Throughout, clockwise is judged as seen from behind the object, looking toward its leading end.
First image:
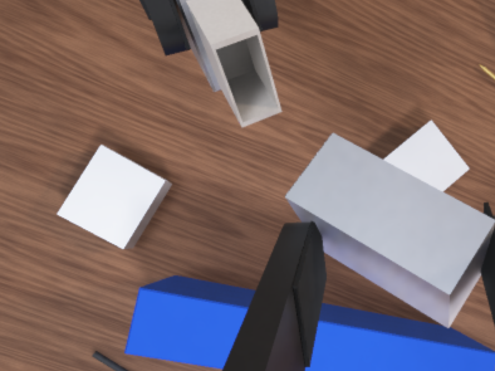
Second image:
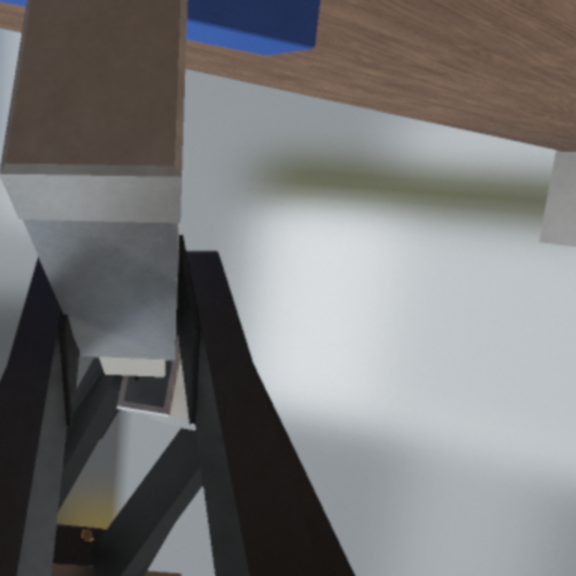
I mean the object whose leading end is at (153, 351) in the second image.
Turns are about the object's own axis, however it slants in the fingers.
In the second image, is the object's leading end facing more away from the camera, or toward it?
Toward

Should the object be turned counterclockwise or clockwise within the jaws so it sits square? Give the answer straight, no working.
Clockwise

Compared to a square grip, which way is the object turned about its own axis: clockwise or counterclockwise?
Counterclockwise
